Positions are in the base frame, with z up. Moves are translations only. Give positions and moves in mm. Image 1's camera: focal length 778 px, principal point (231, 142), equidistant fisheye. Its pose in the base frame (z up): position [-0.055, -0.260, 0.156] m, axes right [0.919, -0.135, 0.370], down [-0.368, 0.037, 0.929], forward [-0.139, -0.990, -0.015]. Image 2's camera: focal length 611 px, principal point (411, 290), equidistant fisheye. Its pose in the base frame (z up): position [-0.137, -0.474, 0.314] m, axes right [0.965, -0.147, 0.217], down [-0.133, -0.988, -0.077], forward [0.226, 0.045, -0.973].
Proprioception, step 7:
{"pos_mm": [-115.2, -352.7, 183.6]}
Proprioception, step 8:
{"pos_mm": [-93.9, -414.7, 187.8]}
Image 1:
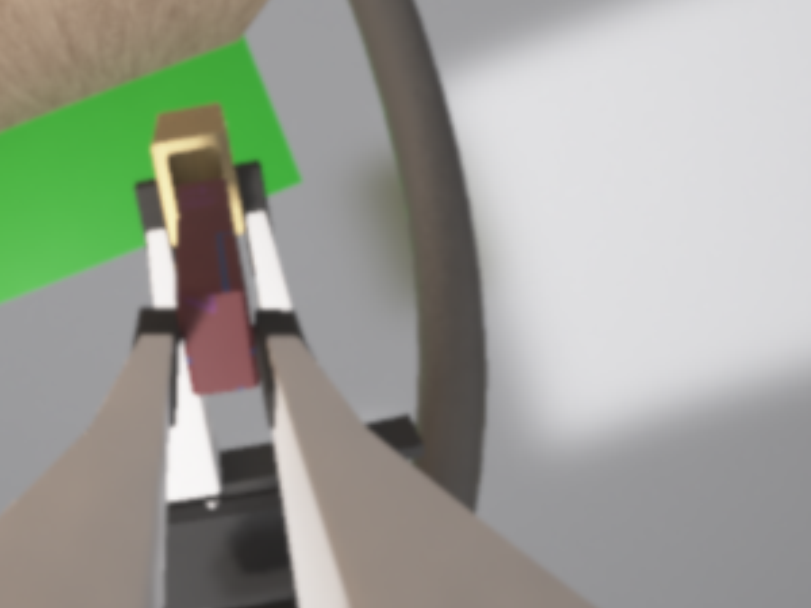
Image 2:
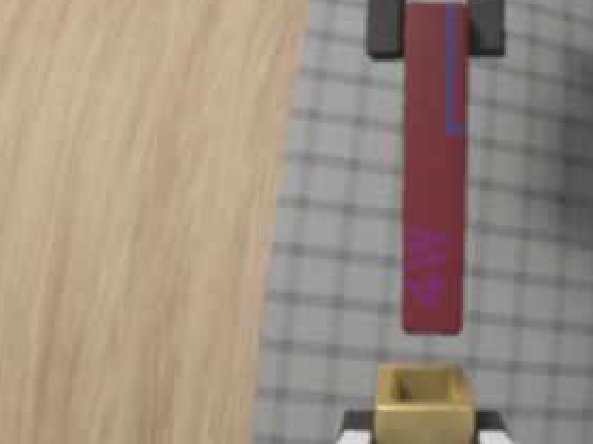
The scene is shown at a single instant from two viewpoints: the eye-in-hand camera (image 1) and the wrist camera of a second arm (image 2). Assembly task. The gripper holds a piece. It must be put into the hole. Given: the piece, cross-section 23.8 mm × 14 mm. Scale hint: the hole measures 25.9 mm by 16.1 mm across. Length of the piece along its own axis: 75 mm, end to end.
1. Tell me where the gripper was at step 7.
[-115.2, -352.7, 183.6]
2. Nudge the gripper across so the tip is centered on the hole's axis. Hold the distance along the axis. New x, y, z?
[-94.4, -413.6, 183.7]
